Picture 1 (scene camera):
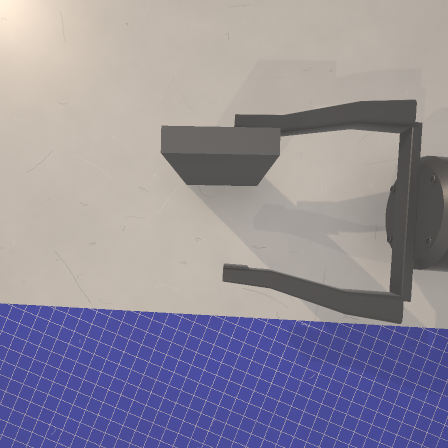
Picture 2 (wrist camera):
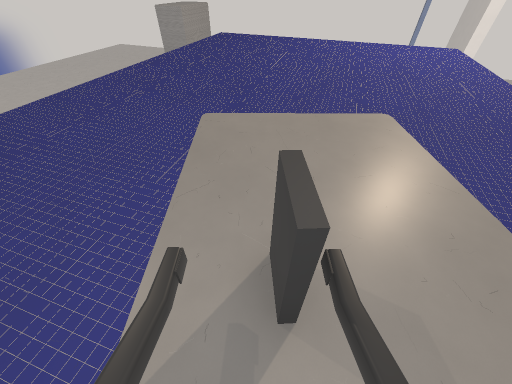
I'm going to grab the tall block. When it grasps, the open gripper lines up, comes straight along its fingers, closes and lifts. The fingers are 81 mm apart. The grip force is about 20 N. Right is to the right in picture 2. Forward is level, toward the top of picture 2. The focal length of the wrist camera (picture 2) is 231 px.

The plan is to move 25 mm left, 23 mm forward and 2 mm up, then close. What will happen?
A finger hits the tall block on the way in.

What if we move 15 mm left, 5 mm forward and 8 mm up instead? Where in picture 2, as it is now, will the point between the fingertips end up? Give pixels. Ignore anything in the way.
[229, 239]

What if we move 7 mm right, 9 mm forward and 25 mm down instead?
[263, 263]

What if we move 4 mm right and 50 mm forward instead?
[259, 196]

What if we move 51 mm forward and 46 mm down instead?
[254, 233]
